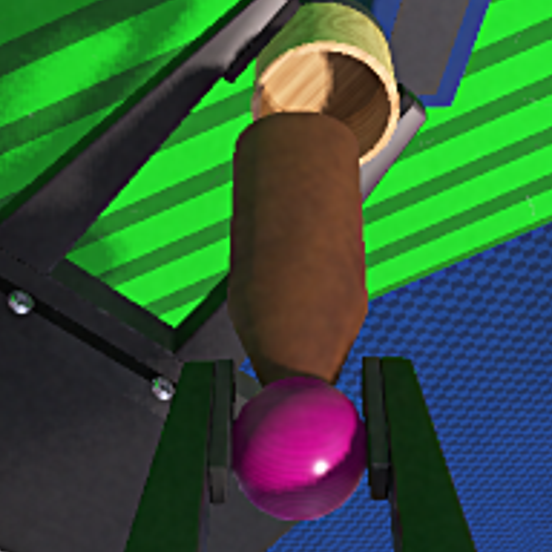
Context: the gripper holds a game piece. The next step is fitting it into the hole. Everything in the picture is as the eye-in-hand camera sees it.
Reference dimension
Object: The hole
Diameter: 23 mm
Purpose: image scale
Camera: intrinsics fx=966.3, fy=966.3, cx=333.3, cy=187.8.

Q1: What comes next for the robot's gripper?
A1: Swing the game piece's rear end 20.9 degrees toward the viewer, pivoting on its leading end. Move the game piece 5 mm to the right and 1 mm toward the viewer. Then push it straight in.
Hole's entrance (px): (325, 111)
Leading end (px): (296, 149)
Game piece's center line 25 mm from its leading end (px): (297, 278)
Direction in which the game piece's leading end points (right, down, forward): [-0.03, -0.80, 0.61]
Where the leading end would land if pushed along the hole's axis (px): (296, 119)
